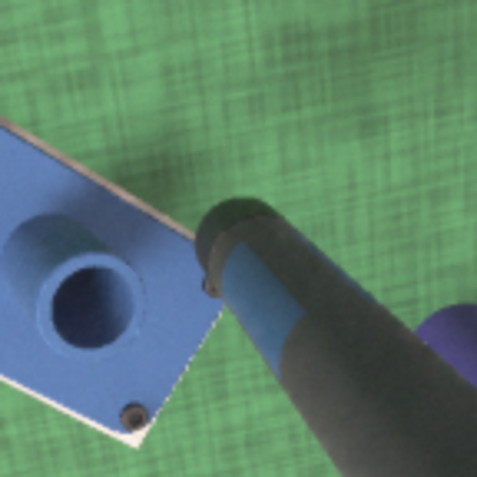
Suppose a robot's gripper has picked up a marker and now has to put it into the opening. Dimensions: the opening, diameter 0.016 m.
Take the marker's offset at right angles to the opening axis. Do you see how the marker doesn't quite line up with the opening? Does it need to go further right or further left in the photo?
It needs to go further left.
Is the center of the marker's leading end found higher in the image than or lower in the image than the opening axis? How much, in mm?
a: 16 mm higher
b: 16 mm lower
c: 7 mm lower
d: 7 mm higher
a
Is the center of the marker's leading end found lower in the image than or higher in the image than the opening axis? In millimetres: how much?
higher, 16 mm
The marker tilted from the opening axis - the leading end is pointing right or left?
right
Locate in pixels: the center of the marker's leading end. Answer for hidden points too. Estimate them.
(239, 240)
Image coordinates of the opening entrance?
(93, 308)
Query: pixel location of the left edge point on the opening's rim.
(50, 311)
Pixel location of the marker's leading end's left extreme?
(199, 241)
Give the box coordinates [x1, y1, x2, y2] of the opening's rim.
[50, 266, 134, 349]
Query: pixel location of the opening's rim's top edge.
(93, 265)
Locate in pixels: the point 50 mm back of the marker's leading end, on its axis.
(331, 345)
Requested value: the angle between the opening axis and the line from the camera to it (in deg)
24 deg
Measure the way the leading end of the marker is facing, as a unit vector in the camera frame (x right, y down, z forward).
[-0.07, -0.27, 0.96]
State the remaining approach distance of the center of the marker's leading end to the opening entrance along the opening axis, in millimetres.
18 mm
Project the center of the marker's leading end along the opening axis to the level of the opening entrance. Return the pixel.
(198, 217)
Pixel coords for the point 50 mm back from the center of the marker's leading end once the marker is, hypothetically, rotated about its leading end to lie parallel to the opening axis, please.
(406, 335)
